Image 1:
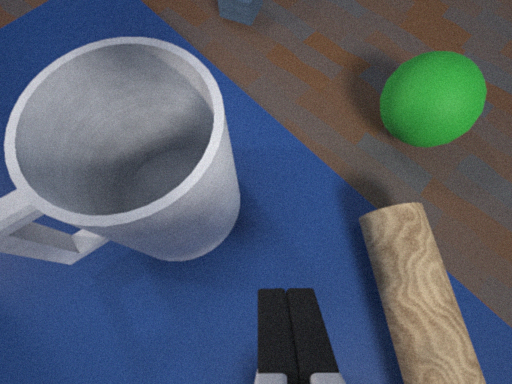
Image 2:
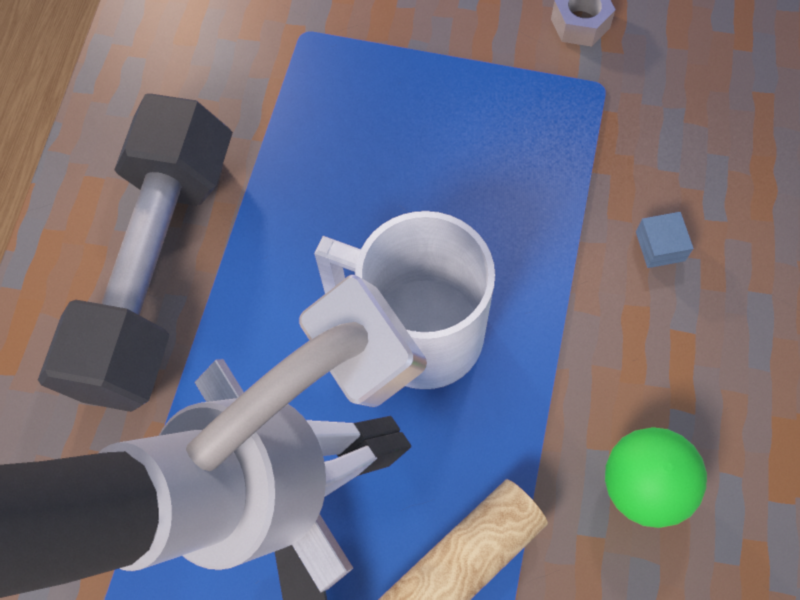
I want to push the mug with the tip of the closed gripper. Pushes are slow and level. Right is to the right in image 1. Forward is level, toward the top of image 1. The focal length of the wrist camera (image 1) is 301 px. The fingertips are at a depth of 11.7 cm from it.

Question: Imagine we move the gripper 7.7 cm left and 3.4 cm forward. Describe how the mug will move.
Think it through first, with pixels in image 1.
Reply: The push goes from [285, 310] to [102, 223].
In image 1, it goes mostly left.
The center of mass is at [151, 183]. Projected to the push's height, it's at [137, 168].
The push's line passes below the center of mass.
Pushing left, below the center of mass, turns it clockwise.
Answer: It slides, and turns clockwise by about 30° (seen from above).
